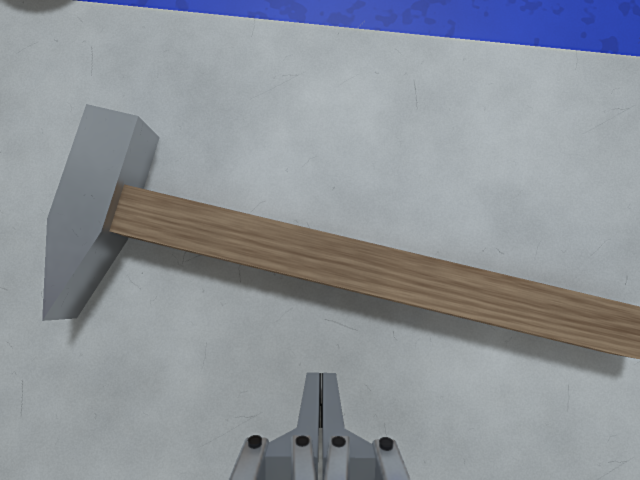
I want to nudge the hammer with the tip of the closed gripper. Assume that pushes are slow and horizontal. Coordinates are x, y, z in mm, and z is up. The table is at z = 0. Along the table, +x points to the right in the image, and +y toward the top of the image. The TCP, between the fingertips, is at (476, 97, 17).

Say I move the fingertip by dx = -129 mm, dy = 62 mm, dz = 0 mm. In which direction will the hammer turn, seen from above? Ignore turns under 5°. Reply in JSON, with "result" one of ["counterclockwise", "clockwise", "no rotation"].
{"result": "clockwise"}

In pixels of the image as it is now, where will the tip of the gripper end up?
(37, 244)

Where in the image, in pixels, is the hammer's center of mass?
(138, 208)
